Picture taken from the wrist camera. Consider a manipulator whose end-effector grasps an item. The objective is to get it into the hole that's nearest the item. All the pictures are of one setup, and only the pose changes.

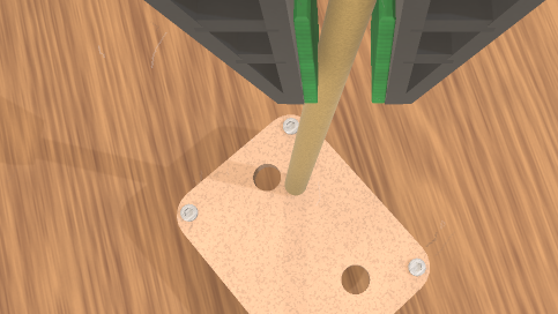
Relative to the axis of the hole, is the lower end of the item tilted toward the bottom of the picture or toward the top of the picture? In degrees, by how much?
4 degrees down

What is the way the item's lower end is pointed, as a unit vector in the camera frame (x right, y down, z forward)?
[-0.13, 0.34, 0.93]

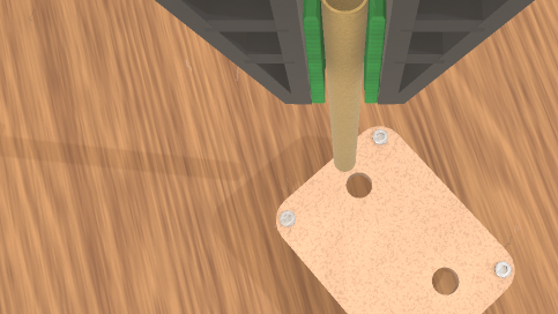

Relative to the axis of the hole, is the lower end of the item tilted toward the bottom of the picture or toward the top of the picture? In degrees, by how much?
0 degrees

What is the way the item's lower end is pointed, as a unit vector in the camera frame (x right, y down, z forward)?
[0.00, 0.27, 0.96]
